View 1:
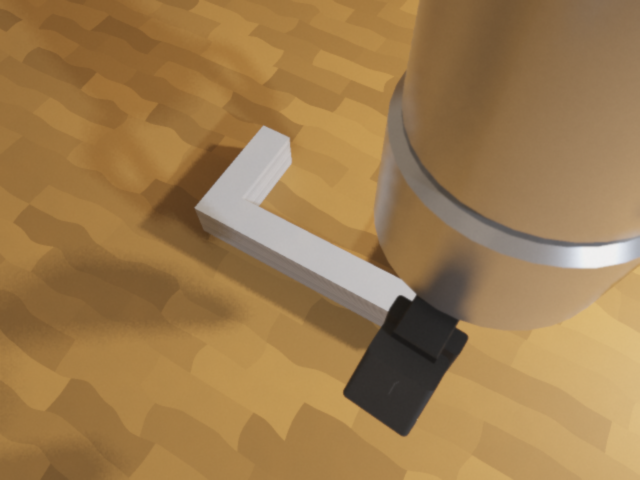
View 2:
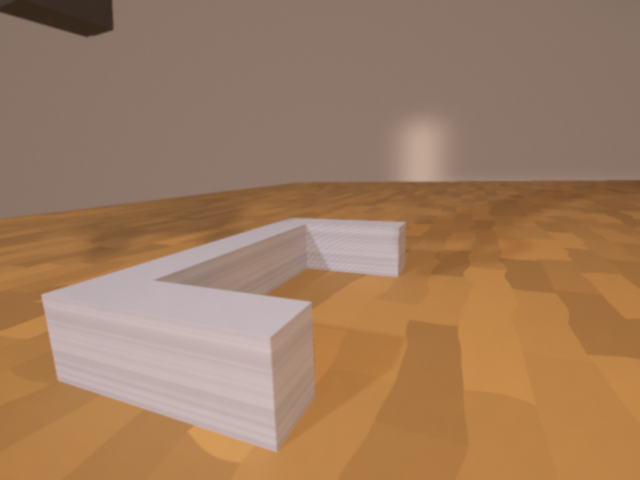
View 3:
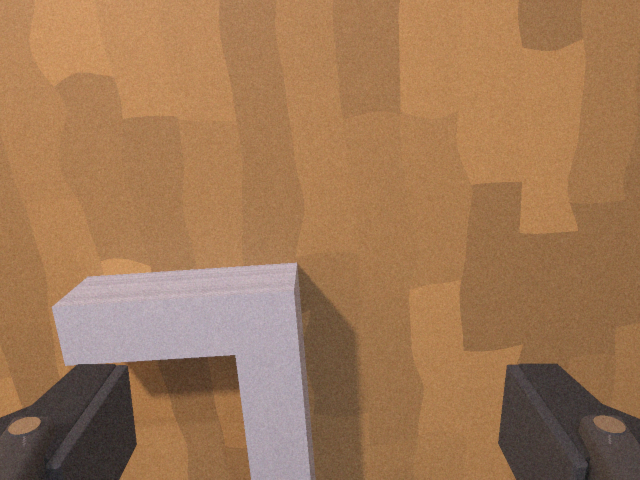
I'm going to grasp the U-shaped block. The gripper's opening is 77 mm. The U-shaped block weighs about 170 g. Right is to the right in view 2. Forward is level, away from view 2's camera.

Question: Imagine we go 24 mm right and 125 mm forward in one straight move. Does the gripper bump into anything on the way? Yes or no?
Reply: No
